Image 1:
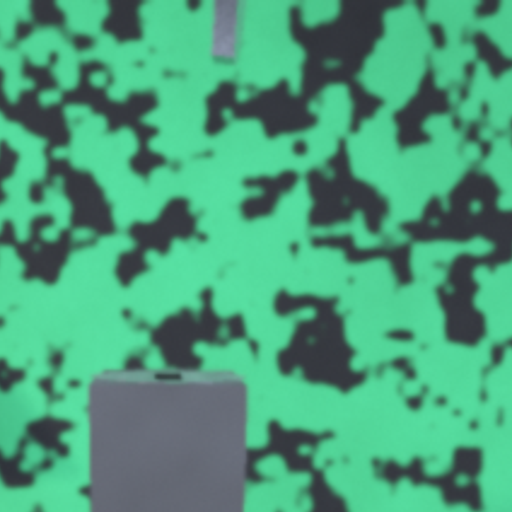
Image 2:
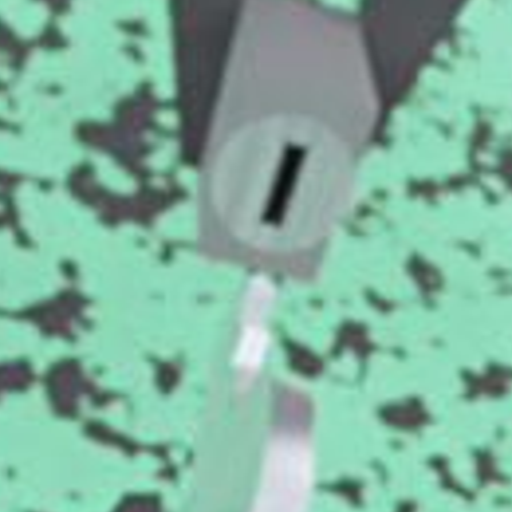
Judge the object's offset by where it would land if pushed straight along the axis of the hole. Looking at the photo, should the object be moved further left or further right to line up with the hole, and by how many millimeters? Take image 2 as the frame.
Further right, 4 mm
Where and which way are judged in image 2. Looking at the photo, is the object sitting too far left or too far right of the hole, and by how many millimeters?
Too far left, 4 mm
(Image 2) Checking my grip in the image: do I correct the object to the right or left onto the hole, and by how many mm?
Right, 4 mm
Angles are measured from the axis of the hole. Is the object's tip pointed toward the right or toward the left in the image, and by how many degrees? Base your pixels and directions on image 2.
Toward the right, 5°
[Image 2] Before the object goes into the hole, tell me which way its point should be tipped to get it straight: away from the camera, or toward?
Toward
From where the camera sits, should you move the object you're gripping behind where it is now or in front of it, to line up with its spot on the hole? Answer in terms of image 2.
Behind
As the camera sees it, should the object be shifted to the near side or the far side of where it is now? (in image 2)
the far side
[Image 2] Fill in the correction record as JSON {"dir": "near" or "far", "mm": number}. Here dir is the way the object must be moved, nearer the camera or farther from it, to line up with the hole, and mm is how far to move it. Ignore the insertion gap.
{"dir": "far", "mm": 2}
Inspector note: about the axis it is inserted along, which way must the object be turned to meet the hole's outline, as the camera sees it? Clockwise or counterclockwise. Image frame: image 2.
counterclockwise
